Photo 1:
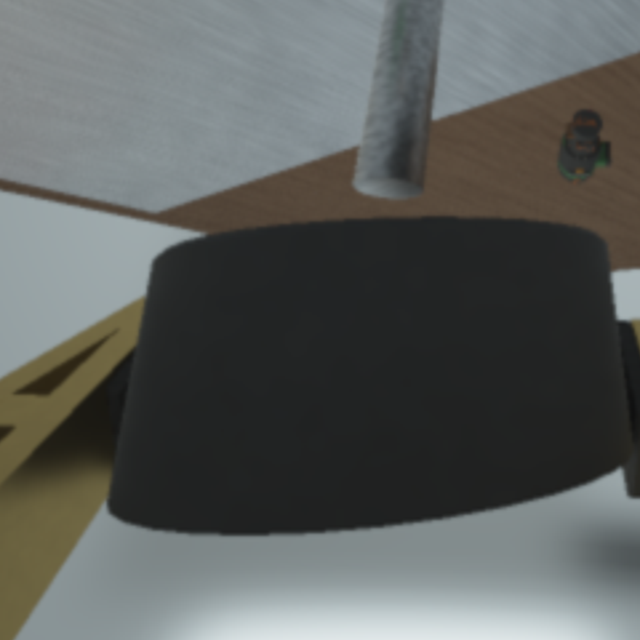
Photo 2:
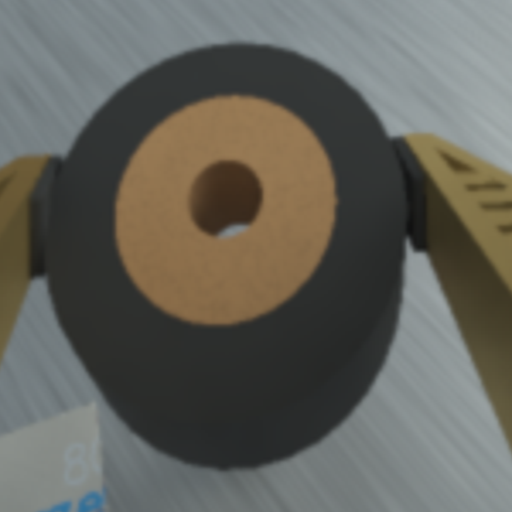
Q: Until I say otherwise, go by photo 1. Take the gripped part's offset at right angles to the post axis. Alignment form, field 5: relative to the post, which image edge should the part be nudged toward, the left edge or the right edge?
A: Left edge
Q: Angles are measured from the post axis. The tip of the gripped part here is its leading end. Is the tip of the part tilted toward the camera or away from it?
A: toward
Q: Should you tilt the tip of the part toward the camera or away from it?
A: away
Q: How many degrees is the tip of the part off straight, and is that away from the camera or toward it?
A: 4°, toward the camera
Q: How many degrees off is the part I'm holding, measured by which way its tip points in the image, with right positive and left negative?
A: -6°
